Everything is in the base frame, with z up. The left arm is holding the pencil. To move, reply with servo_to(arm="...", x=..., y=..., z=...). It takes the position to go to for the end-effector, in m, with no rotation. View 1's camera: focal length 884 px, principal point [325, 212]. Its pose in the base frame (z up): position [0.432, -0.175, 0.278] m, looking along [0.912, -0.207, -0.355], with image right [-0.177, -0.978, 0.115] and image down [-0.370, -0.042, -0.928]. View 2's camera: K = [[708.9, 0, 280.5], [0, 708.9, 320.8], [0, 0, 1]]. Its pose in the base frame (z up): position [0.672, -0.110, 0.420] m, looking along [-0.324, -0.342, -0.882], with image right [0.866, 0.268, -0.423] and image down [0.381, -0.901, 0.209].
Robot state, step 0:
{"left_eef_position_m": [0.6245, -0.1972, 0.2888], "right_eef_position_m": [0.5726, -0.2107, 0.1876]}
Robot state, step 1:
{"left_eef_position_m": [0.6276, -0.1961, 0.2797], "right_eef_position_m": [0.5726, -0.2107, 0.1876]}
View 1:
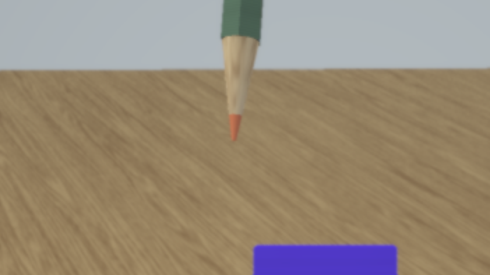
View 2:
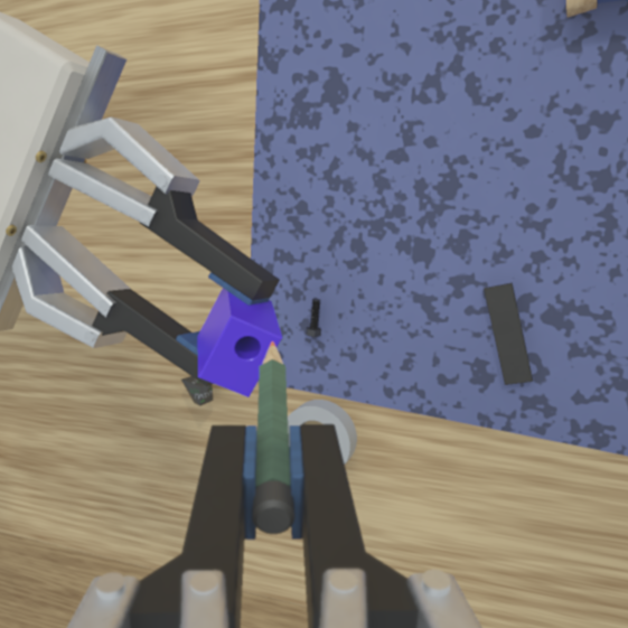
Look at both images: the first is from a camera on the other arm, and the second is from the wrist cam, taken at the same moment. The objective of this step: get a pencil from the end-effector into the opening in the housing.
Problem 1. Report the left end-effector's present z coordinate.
0.2797

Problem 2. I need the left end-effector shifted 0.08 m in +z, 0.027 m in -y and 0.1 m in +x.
servo_to(arm="left", x=0.7276, y=-0.2231, z=0.3597)

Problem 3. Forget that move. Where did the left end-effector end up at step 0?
[0.6245, -0.1972, 0.2888]
